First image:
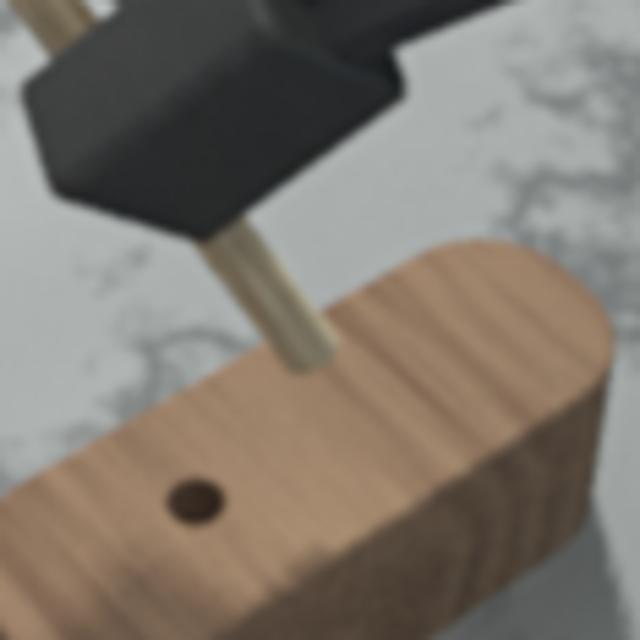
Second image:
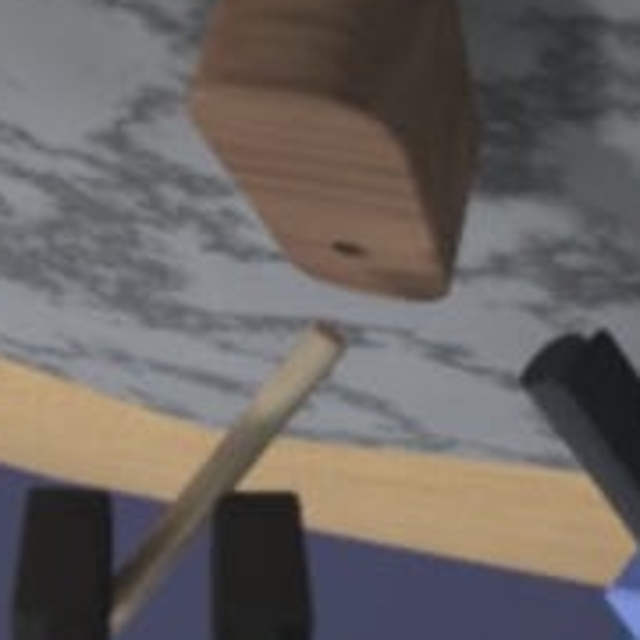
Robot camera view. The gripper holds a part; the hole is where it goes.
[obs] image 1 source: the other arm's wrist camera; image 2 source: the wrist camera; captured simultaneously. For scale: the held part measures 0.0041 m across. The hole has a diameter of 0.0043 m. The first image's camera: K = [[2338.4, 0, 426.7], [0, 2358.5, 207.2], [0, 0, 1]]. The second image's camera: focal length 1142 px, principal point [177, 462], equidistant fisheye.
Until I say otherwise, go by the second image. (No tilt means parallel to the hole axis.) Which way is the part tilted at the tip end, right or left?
Right
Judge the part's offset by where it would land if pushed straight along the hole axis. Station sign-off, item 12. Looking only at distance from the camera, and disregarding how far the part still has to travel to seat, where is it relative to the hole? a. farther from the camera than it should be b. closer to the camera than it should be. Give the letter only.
b
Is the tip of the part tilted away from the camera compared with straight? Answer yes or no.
no
